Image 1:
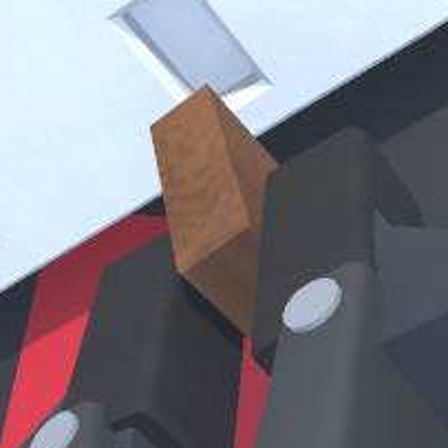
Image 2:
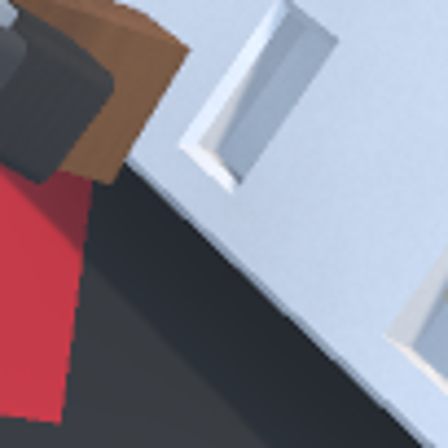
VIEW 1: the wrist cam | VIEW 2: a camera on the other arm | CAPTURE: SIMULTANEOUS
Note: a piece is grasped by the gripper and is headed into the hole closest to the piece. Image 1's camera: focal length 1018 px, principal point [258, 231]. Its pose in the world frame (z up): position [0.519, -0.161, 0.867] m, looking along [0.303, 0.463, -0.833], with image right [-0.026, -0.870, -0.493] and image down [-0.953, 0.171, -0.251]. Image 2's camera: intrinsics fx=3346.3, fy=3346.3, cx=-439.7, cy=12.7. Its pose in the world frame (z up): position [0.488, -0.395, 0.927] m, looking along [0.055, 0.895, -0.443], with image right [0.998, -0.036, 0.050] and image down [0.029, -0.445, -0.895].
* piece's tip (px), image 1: [220, 150]
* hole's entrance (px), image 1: [191, 53]
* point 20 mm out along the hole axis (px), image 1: [182, 142]
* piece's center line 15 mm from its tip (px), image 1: [243, 226]
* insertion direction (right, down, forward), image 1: [-0.01, -0.60, 0.80]
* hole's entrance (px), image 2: [257, 93]
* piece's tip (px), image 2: [128, 98]
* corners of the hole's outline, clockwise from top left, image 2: [280, 7], [327, 45], [233, 180], [189, 140]
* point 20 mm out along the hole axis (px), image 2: [118, 22]
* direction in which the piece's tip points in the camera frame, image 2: [0.75, 0.22, 0.62]
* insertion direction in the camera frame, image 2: [0.78, 0.36, 0.51]
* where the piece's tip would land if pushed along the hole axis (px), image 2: [222, 145]
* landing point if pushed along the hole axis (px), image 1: [223, 90]
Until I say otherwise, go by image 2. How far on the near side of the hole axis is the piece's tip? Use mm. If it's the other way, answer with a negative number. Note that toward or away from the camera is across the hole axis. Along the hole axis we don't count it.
-1
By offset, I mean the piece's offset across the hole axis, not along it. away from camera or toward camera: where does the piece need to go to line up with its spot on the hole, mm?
toward camera, 1 mm
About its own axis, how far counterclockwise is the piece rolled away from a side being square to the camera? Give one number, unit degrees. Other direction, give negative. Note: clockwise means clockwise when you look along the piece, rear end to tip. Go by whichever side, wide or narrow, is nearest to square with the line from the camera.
-16
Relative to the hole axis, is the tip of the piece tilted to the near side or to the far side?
far side
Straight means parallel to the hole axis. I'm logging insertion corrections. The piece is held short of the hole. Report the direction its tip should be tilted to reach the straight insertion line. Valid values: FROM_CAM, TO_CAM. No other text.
TO_CAM
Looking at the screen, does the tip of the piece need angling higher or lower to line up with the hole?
Lower
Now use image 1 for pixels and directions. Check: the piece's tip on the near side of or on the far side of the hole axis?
far side
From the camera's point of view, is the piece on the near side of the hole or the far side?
The far side.
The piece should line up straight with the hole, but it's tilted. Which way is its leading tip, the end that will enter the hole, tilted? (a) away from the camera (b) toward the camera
a
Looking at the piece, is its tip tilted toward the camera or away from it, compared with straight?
away
